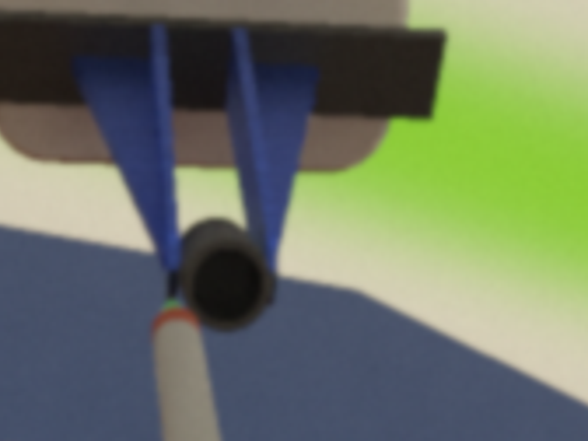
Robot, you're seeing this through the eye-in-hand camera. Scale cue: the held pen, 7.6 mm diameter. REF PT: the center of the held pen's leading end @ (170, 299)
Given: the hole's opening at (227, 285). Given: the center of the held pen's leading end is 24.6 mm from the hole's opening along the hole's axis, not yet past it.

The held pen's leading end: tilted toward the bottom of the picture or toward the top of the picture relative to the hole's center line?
Up

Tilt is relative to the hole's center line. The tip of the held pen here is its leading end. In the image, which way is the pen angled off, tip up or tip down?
Tip up

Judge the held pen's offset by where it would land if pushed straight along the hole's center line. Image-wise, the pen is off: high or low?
High

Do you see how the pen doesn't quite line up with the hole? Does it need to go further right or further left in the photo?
It needs to go further right.
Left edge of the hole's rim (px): (191, 286)
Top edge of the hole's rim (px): (228, 248)
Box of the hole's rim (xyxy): [191, 248, 262, 322]
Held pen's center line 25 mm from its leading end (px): (178, 354)
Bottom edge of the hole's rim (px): (226, 322)
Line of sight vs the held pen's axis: 19°
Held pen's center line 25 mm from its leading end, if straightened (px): (178, 327)
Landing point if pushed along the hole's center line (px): (164, 276)
